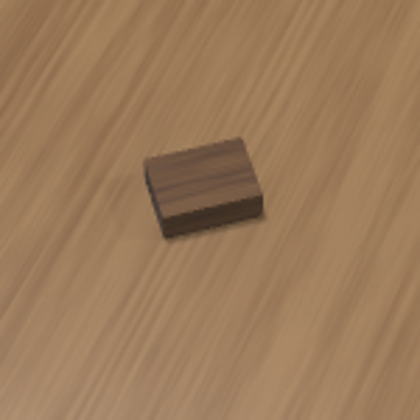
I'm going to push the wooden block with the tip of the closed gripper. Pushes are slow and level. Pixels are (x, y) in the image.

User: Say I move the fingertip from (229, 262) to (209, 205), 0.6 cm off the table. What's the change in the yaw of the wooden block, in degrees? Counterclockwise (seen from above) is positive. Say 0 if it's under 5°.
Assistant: 0
